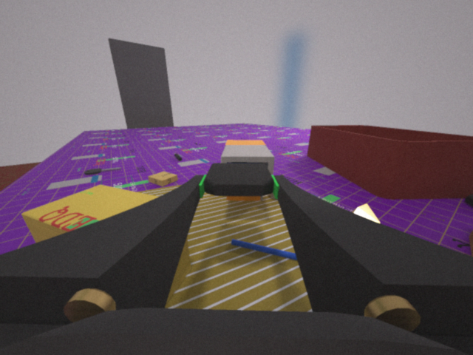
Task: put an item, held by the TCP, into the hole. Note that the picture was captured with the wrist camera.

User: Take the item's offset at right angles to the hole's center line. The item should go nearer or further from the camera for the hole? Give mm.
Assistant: Further, 2.7 mm.
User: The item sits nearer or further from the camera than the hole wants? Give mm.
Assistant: Nearer, 2.7 mm.
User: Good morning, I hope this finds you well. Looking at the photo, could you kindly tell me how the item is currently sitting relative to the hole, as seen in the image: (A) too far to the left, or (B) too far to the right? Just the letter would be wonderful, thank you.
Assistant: A
